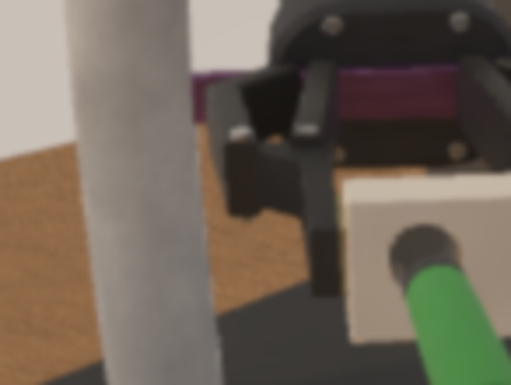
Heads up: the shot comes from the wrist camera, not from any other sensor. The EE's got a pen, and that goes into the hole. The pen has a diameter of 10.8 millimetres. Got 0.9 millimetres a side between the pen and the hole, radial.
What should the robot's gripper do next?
It's lined up and straight, so guide it straight in.
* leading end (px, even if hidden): (434, 285)
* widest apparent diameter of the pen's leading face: 54 px
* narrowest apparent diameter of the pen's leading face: 51 px
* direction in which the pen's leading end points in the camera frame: [-0.04, -0.25, 0.97]
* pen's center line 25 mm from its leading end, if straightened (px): (451, 326)
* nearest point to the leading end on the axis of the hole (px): (434, 284)
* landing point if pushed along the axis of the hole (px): (424, 259)
